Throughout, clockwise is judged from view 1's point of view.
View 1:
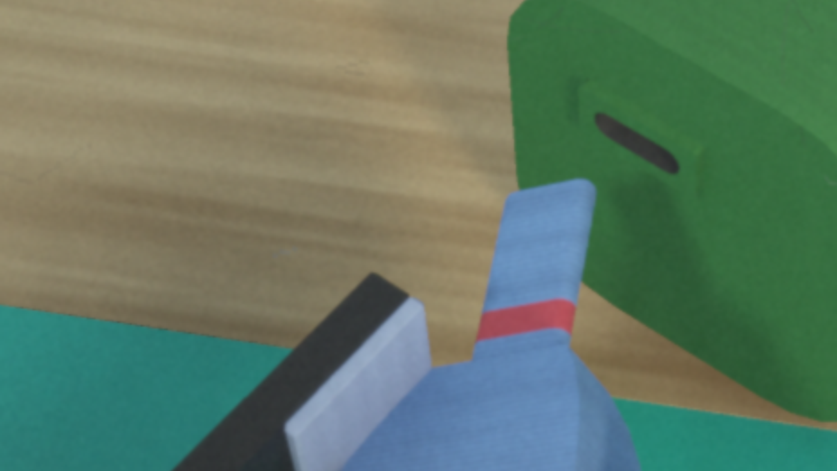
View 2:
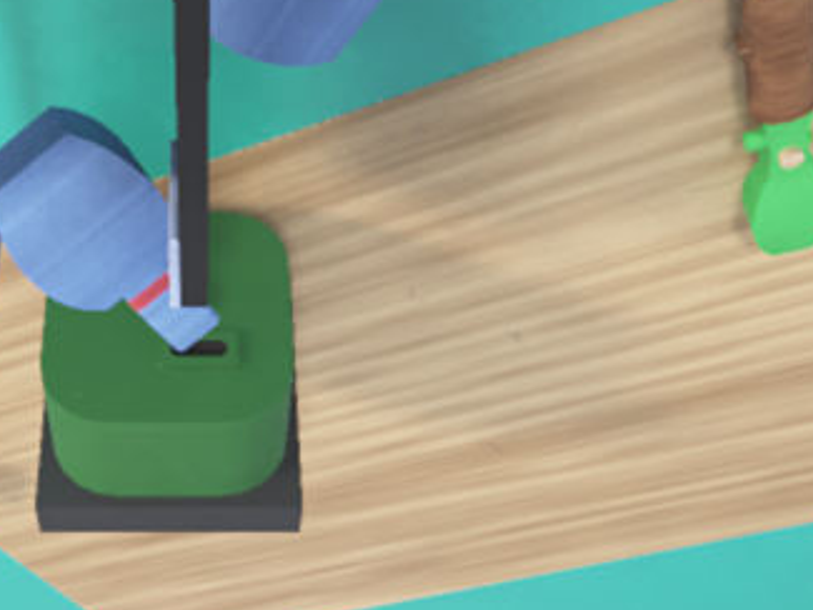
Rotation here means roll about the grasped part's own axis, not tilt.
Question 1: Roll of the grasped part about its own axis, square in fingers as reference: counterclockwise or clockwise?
Counterclockwise
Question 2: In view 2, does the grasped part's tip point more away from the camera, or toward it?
Away
